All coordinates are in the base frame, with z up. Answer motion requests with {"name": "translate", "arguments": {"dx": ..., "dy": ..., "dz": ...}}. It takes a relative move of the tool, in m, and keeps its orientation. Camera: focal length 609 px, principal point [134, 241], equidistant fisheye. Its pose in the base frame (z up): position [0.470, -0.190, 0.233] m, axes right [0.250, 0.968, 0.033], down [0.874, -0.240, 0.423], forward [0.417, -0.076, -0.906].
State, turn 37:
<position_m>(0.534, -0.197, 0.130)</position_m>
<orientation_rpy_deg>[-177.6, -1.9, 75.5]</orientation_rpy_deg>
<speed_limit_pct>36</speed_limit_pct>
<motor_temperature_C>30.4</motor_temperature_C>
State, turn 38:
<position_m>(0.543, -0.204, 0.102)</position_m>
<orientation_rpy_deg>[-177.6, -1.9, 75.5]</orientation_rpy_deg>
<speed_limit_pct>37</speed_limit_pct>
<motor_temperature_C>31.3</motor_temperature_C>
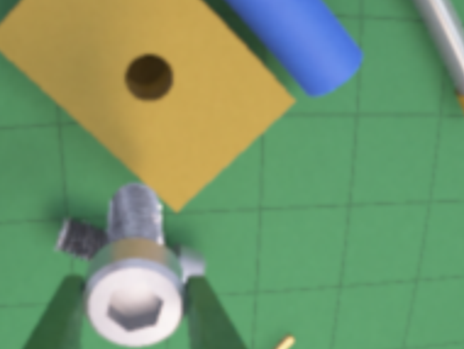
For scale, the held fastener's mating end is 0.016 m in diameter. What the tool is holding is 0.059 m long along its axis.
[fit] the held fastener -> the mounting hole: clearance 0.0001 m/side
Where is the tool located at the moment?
(0.543, -0.204, 0.102)
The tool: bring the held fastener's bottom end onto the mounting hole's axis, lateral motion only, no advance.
{"name": "translate", "arguments": {"dx": -0.035, "dy": 0.015, "dz": 0.000}}
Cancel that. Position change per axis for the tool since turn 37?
(0.009, -0.007, -0.028)
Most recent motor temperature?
31.3 C
